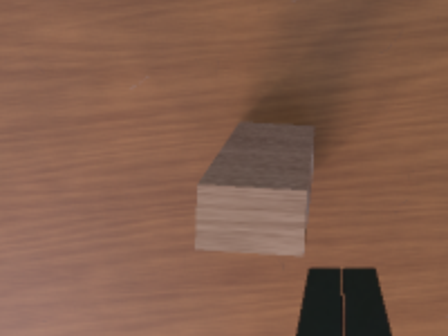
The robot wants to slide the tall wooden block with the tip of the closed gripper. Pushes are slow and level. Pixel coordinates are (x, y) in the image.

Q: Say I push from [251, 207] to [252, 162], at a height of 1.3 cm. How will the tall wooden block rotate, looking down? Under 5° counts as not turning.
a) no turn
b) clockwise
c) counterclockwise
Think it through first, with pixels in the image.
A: In the image, it goes mostly up.
The center of mass is at [265, 177]. Projected to the push's height, it's at [274, 153].
The push's line passes left of the center of mass.
Pushing up, left of the center of mass, turns it clockwise.
Answer: b
